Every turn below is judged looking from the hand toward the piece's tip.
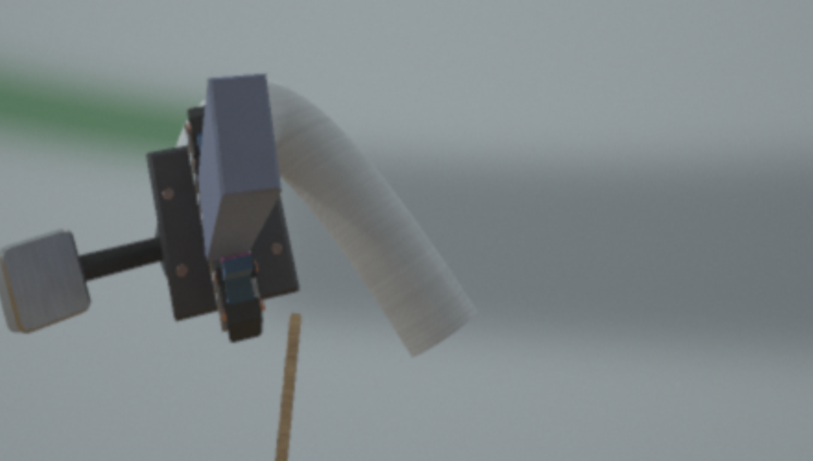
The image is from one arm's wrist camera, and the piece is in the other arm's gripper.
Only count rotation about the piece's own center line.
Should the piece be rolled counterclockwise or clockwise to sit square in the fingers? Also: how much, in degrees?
5 degrees clockwise
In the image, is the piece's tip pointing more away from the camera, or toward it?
toward
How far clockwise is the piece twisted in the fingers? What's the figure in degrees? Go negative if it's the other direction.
-5
